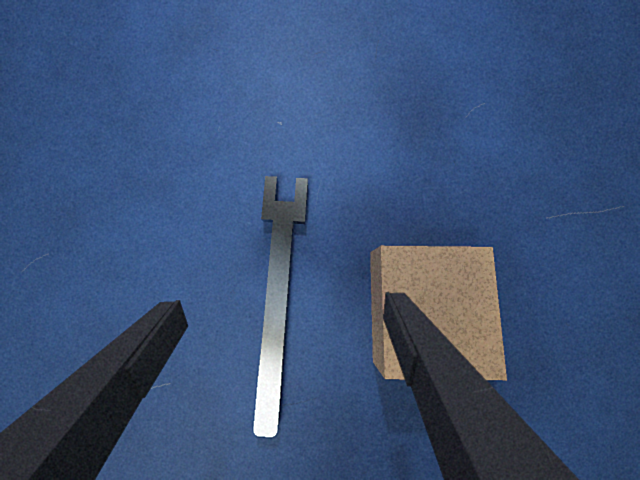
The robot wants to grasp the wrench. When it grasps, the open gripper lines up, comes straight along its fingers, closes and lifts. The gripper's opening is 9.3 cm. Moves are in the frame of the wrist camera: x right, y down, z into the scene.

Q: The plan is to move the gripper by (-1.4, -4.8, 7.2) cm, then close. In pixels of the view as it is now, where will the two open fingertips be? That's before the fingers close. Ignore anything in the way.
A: (217, 220) and (341, 216)

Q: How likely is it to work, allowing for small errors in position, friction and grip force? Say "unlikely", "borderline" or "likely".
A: likely
